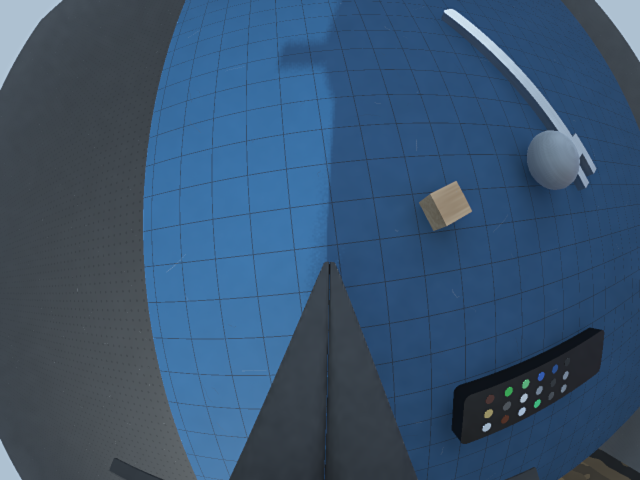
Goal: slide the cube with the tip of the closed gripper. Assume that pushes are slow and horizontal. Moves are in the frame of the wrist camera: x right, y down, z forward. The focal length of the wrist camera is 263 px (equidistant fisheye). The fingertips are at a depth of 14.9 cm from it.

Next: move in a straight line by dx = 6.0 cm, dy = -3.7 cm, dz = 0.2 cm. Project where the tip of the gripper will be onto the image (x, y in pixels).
(427, 203)

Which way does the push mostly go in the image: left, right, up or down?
right

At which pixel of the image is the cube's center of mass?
(444, 206)

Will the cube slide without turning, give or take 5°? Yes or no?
No

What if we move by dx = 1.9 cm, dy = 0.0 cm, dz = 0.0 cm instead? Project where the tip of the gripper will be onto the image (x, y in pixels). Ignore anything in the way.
(363, 265)

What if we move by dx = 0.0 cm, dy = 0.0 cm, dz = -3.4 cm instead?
(332, 273)
